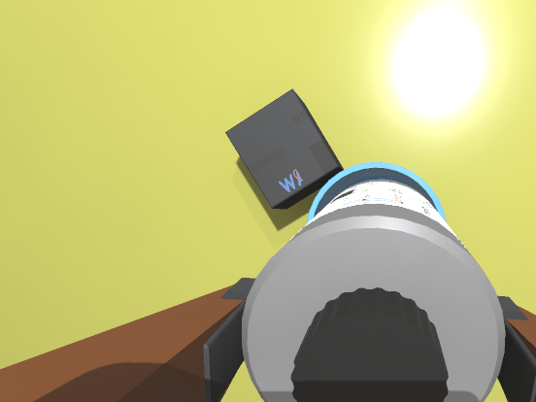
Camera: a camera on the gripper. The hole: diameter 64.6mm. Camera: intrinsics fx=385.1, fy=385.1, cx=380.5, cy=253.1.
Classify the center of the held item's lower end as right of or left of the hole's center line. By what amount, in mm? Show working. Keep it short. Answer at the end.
Leading end at [380, 242], hole at [375, 233]
Gap along the axis ≈ 19.6 mm
Pushed straight in, it lands at [381, 240]
Its miss has a component of 6.0 px right
Scale that way ≈ 2.01 px/mm
Offset = 6.0 / 2.01 = 3.0 mm
=> right, 3.0 mm
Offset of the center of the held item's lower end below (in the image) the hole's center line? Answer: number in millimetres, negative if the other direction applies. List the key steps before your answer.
Leading end at [380, 242], hole at [375, 233]
Gap along the axis ≈ 19.6 mm
Pushed straight in, it lands at [381, 240]
Its miss has a component of 6.4 px down in the image
Scale that way ≈ 2.01 px/mm
Offset = 6.4 / 2.01 = 3.2 mm
=> 3.2
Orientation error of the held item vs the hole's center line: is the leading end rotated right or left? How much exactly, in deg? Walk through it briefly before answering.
Leading end at [380, 242]
50 mm back along its center line: [377, 279]
If it were straight, that would be at [373, 253]
The difference has a component of 3.5 px right
At about 3.13 px/mm, that's 3.5 / 3.13 = 1.1 mm
Its back end leans asin(1.1 / 50) = 1° that way, so its leading end points left
=> left, 1°
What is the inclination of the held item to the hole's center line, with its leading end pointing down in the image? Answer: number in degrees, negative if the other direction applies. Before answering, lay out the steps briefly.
Leading end at [380, 242]
50 mm back along its center line: [377, 279]
If it were straight, that would be at [373, 253]
The difference has a component of 26.7 px down in the image
At about 3.11 px/mm, that's 26.7 / 3.11 = 8.6 mm
Its back end leans asin(8.6 / 50) = 10° that way, so its leading end points up in the image
=> -10
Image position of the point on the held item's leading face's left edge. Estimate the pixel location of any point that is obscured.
[322, 242]
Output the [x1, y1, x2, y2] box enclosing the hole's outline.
[311, 167, 441, 297]
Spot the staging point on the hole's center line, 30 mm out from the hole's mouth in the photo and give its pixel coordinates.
[372, 236]
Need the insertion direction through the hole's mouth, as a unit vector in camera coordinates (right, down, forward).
[0.04, -0.09, 0.99]
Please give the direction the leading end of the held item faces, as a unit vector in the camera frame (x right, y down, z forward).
[0.02, -0.26, 0.96]
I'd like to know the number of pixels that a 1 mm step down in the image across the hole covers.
2.0
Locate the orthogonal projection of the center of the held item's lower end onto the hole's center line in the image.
[373, 235]
